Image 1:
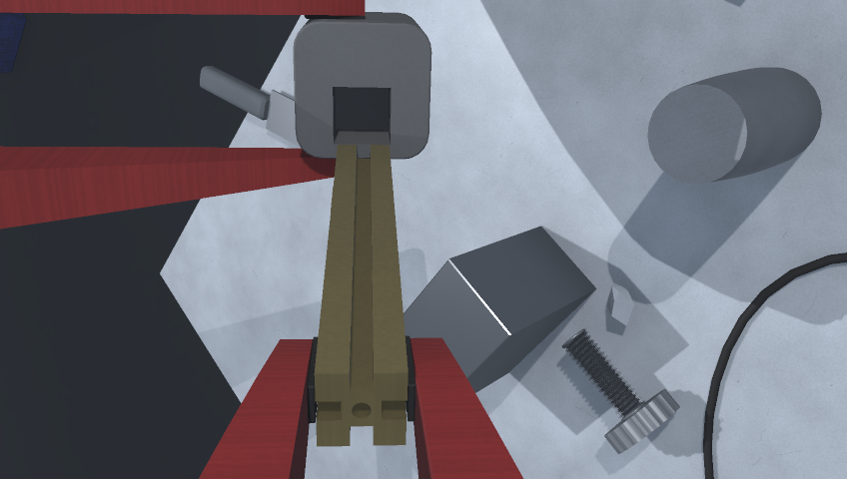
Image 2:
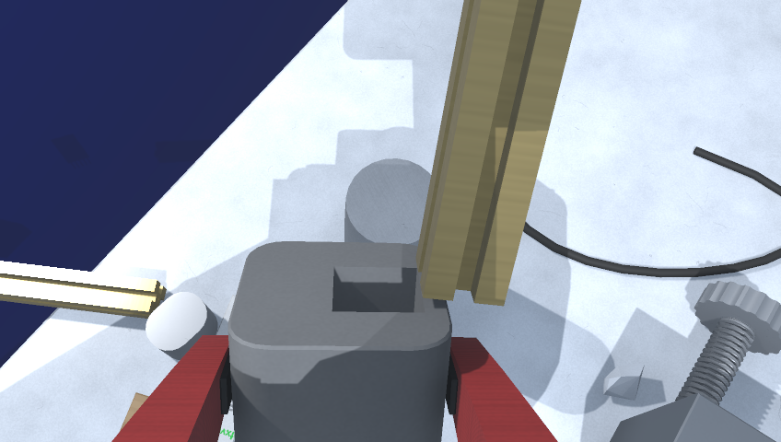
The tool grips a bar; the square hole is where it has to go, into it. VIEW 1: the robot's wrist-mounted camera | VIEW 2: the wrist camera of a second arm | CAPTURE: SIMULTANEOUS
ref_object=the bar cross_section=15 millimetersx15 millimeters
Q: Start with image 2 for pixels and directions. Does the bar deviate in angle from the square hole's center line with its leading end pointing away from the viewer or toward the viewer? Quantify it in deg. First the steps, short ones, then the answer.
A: If it were straight, the bar would be seen about 61° from end-on
It's seen about 62° from end-on
Its rear end leans 62 - 61 = 1° away from the viewer, so its leading end points toward the viewer
Final answer: toward, 1°

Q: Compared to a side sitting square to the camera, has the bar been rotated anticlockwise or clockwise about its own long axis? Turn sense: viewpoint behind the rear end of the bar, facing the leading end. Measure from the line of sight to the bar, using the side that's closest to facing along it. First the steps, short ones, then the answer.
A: Across its leading end, its midline runs from [419, 276] to [496, 285]
Square to the camera, that would run from [419, 272] to [496, 289]
So it's rolled about 14° anticlockwise
Final answer: anticlockwise

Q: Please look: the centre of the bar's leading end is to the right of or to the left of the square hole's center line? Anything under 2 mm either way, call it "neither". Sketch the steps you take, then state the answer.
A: Leading end at [457, 281], square hole at [377, 288]
Gap along the axis ≈ 1.6 mm
Pushed straight in, it lands at [457, 288]
Its miss has a component of 79.7 px to the right
Scale that way ≈ 5.27 px/mm
Offset = 79.7 / 5.27 = 15.1 mm
Final answer: right

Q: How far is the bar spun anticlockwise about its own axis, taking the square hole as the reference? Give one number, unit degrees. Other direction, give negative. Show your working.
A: Across its leading end, its midline runs from [419, 276] to [496, 285]
Matched to the square hole, that would run from [419, 276] to [496, 285]
So it's rolled about 0°
Final answer: 0

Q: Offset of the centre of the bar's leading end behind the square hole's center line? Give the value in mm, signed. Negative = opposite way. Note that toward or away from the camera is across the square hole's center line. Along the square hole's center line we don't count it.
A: +2.3
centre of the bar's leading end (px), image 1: [363, 169]
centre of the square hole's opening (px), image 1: [362, 116]
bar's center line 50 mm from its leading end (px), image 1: [362, 245]
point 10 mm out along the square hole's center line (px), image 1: [362, 123]
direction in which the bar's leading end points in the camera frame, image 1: [-0.07, -0.44, 0.89]
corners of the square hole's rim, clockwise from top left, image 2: [334, 266], [417, 267], [425, 312], [332, 311]
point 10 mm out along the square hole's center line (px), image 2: [379, 241]
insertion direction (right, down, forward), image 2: [-0.05, 0.91, 0.42]
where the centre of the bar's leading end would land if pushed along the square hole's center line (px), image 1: [363, 167]

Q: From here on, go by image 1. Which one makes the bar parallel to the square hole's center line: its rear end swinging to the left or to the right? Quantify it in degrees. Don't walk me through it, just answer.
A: 0°
